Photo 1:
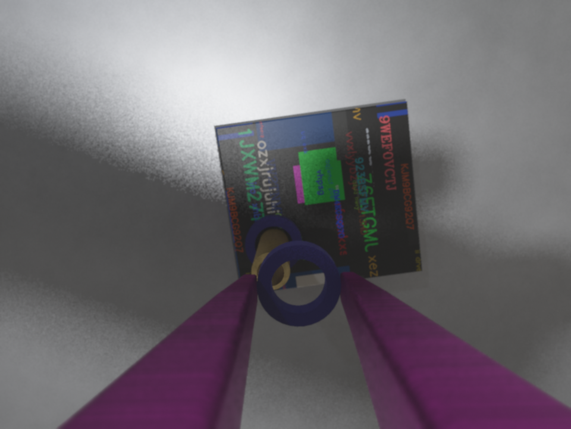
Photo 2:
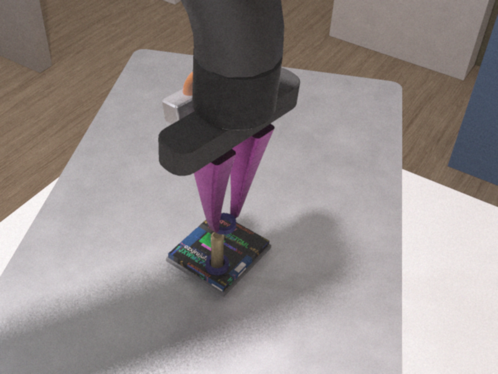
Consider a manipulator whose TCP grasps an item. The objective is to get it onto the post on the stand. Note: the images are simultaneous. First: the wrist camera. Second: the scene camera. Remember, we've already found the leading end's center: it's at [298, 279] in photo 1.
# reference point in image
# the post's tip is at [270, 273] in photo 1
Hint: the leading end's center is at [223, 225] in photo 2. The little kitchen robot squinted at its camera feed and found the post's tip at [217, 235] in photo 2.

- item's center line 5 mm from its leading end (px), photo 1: [298, 284]
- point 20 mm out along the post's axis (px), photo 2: [217, 221]
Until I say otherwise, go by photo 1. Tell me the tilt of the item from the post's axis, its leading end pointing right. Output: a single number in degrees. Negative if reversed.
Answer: 0
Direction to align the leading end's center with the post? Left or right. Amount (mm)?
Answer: left, 9.2 mm
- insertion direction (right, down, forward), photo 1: [0.00, -0.14, 0.99]
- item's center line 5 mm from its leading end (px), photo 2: [223, 222]
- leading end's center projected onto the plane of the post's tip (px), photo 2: [223, 230]
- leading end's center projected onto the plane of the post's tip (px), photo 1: [297, 273]
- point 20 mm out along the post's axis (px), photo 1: [268, 292]
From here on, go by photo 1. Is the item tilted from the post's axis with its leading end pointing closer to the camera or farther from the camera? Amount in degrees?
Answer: 0 degrees
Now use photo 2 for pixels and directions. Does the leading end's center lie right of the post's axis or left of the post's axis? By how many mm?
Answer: right, 6.5 mm
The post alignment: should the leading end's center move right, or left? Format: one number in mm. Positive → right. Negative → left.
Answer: -6.5
